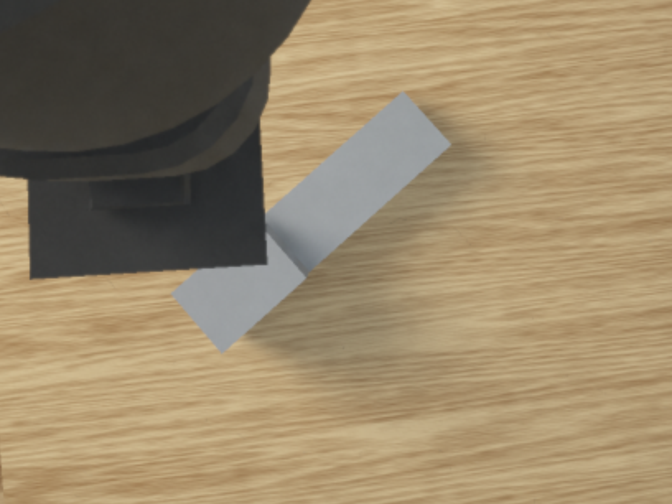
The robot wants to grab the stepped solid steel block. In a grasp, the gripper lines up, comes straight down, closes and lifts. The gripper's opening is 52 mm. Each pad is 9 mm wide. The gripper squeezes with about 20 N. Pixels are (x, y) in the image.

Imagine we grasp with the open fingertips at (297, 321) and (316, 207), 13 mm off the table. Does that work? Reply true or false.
false
